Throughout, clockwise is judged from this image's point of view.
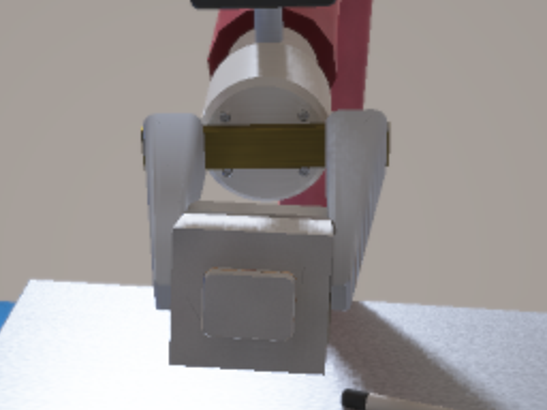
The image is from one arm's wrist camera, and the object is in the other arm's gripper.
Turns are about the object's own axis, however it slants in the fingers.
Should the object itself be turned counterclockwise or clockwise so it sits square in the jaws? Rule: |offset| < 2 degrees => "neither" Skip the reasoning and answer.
Counterclockwise

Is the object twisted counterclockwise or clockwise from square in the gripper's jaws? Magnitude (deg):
3 degrees clockwise
